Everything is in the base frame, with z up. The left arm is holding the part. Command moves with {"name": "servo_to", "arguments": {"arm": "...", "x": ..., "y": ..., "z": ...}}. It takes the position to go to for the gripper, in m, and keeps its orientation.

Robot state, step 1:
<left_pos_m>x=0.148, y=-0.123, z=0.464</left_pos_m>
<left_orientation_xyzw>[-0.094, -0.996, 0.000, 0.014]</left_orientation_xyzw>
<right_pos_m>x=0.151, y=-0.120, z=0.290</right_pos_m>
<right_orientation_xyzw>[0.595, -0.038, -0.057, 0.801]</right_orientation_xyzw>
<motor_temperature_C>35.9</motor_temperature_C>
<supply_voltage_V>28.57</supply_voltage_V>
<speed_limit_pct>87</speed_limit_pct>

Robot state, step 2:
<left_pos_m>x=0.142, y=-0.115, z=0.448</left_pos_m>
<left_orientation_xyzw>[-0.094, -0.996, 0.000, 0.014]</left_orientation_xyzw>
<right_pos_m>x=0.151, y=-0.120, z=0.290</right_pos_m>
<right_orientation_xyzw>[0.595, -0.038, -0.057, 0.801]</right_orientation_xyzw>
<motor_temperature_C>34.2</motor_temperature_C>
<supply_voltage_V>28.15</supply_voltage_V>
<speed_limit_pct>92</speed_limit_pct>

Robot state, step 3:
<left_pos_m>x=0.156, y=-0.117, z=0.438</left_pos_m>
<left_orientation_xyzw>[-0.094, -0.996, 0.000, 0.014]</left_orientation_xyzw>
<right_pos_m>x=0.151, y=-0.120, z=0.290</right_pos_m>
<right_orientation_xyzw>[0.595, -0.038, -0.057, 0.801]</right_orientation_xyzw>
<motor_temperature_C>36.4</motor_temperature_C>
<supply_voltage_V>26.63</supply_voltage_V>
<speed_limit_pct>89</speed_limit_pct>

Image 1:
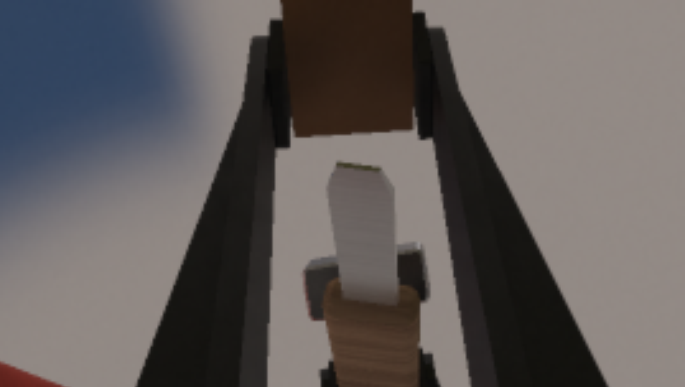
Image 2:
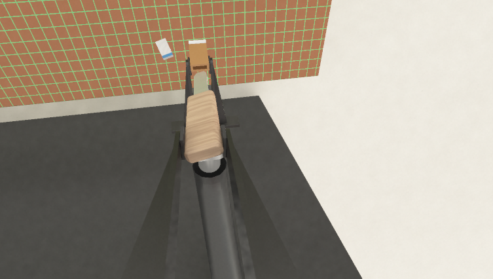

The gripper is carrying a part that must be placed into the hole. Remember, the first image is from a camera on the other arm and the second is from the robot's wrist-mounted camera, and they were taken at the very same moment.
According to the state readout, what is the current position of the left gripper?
x=0.156, y=-0.117, z=0.438
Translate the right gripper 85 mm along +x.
{"name": "servo_to", "arguments": {"arm": "right", "x": 0.236, "y": -0.120, "z": 0.290}}
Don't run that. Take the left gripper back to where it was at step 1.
{"name": "servo_to", "arguments": {"arm": "left", "x": 0.148, "y": -0.123, "z": 0.464}}
